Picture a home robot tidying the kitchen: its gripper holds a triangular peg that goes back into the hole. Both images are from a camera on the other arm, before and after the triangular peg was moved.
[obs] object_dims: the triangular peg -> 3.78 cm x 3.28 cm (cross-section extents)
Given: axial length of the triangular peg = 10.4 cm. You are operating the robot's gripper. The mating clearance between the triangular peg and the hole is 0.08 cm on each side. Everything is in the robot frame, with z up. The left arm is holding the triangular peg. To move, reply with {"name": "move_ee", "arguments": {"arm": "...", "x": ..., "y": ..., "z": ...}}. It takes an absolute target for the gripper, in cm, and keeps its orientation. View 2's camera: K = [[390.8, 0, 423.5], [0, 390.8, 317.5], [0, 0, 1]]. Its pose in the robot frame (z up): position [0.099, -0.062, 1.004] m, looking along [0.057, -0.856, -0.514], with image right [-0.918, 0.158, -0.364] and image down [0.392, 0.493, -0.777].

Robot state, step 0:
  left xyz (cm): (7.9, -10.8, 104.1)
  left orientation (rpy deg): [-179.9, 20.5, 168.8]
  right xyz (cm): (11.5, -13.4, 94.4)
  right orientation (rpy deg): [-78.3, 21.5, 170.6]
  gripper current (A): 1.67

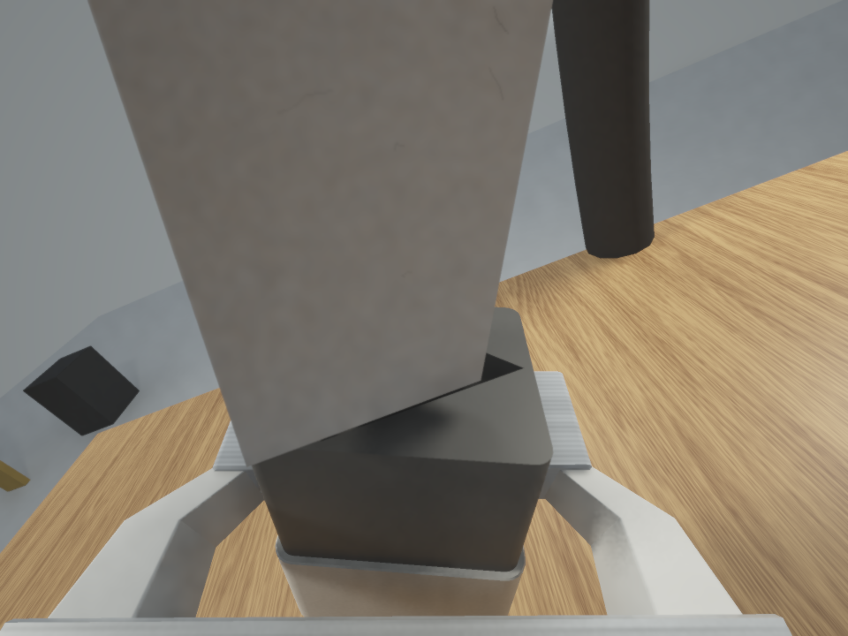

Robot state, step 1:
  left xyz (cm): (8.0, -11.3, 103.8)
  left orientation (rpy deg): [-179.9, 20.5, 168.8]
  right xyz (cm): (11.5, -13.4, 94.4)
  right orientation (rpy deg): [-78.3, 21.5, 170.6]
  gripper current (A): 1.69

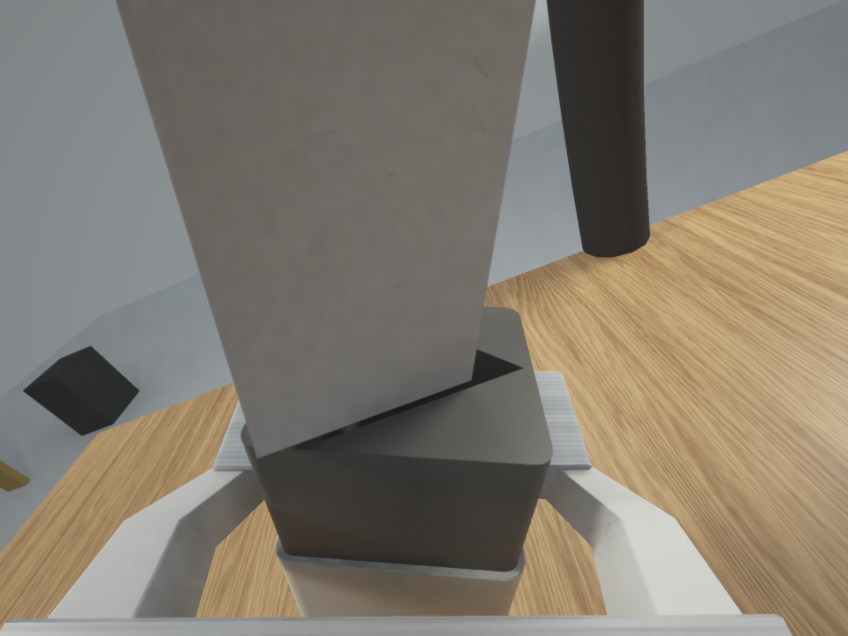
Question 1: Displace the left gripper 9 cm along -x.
{"name": "move_ee", "arguments": {"arm": "left", "x": -1.0, "y": -11.3, "z": 103.8}}
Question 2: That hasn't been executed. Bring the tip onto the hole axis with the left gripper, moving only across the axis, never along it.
{"name": "move_ee", "arguments": {"arm": "left", "x": 7.0, "y": -11.7, "z": 103.4}}
